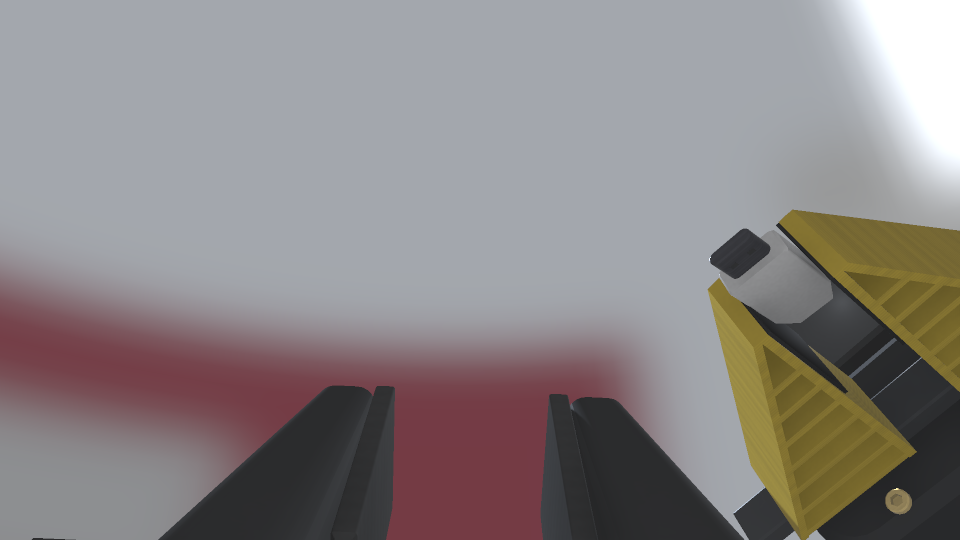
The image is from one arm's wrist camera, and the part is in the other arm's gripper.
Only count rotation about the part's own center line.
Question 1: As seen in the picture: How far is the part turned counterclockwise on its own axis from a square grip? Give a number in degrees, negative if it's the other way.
-6

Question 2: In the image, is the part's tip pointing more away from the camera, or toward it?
Toward
